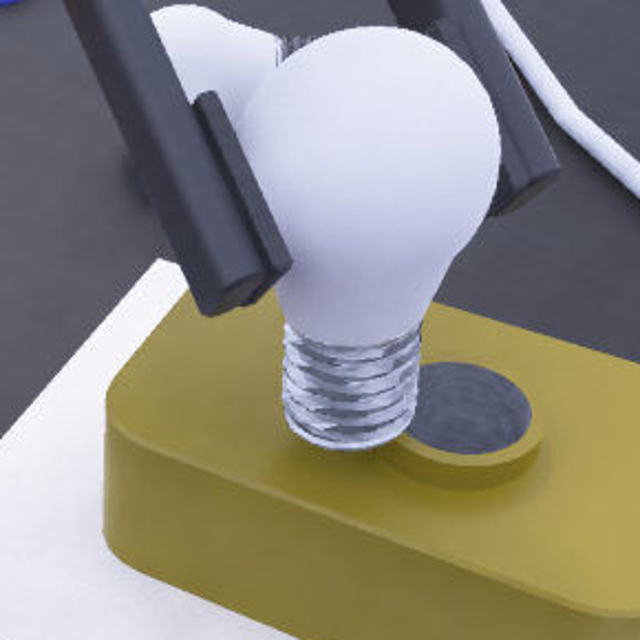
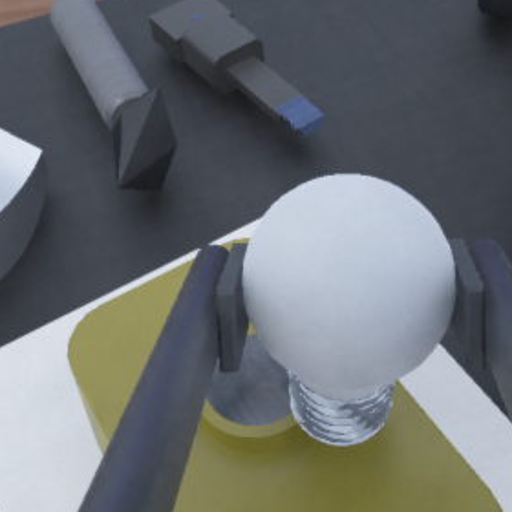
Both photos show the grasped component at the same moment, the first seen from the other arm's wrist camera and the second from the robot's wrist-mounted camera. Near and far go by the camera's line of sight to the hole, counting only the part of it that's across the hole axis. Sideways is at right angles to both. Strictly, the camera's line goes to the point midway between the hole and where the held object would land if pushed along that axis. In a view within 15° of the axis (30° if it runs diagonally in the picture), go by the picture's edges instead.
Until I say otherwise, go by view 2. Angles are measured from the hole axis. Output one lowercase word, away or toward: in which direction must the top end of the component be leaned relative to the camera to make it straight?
away

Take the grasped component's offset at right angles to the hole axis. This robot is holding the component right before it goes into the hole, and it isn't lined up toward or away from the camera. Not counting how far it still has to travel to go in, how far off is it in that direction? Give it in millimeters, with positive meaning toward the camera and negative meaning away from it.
+6.3 mm

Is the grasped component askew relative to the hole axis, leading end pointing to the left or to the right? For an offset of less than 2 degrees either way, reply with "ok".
Left

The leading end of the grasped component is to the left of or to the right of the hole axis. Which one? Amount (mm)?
Right, 13.6 mm

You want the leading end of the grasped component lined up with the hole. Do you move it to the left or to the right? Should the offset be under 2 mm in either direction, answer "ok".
Left
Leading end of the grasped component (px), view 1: [347, 412]
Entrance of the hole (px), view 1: [459, 406]
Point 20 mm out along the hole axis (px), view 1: [494, 282]
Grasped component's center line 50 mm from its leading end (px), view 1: [368, 42]
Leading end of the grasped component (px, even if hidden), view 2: [339, 399]
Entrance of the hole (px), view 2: [255, 377]
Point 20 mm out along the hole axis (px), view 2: [245, 305]
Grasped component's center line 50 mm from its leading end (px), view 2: [352, 218]
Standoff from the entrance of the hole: 1.0 mm
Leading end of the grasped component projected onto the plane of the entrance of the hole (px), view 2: [339, 403]
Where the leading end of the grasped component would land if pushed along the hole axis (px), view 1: [346, 418]
